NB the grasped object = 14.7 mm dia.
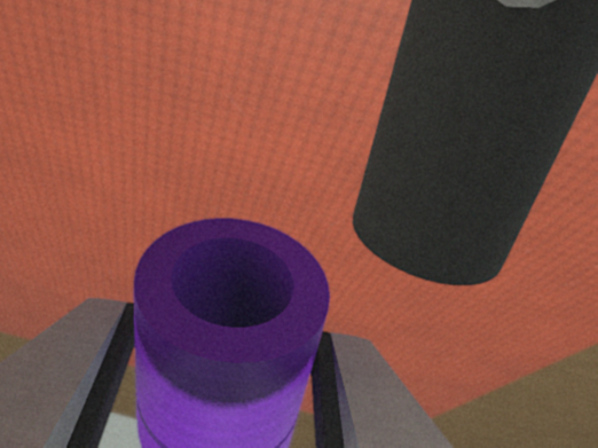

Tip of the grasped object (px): (424, 235)
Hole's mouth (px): (232, 277)
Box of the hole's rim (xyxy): [171, 238, 293, 327]
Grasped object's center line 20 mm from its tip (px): (498, 36)
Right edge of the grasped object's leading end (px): (501, 255)
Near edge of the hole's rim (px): (211, 323)
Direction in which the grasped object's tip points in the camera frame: [-0.11, 0.87, 0.48]
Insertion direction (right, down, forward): [-0.10, 0.84, 0.53]
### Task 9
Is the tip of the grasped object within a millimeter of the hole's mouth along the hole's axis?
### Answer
No
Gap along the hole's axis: 13.4 mm
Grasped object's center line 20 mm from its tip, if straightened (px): (502, 39)
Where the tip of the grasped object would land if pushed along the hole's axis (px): (389, 324)
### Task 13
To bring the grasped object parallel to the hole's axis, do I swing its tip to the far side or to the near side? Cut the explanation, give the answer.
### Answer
Far side
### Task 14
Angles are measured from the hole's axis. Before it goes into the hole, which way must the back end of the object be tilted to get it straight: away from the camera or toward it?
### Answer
The back end must be tilted 3° toward the camera.
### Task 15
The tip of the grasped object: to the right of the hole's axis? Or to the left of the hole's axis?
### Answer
Right
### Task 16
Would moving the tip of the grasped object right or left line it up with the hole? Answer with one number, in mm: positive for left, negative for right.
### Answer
+19.1
